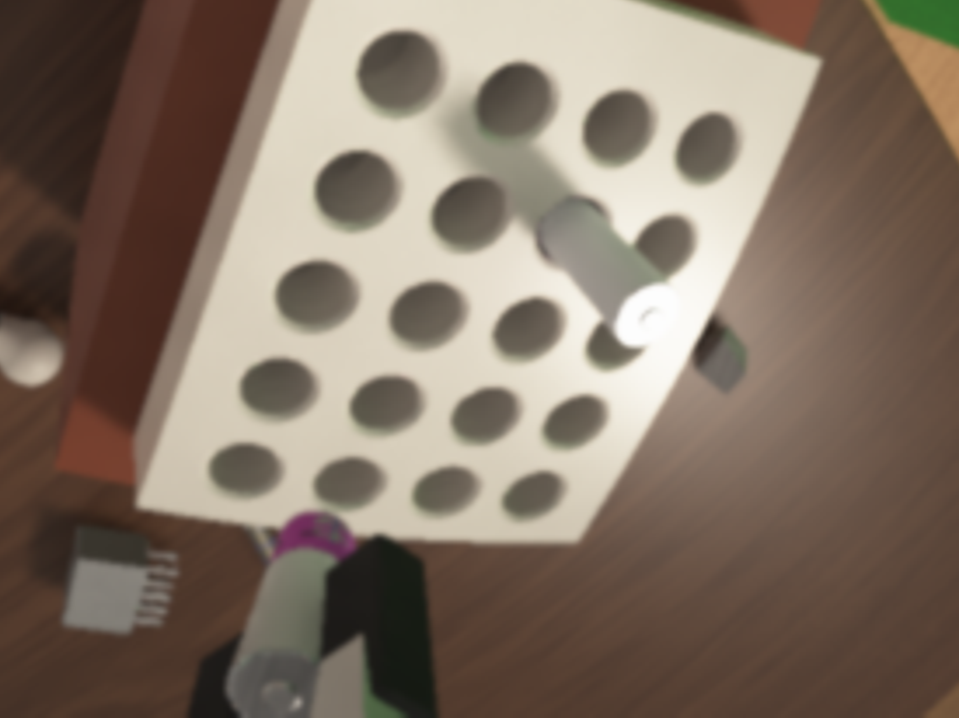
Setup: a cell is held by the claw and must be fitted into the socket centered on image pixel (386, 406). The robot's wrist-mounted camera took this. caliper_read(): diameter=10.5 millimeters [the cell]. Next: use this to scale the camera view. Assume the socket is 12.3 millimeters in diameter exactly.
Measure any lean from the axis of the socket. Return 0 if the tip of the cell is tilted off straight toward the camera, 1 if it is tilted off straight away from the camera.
1

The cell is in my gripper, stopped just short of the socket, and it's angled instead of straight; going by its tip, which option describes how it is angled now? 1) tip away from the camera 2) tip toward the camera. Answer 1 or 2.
1

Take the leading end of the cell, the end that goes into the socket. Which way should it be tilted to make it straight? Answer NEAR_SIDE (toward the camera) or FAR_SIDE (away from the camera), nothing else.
NEAR_SIDE

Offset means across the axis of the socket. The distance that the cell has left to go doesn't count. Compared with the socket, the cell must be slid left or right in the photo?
Right

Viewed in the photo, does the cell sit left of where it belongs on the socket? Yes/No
Yes

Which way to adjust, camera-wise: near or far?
Far.

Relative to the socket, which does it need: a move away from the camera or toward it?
away

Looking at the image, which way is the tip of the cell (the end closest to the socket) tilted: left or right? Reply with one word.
right
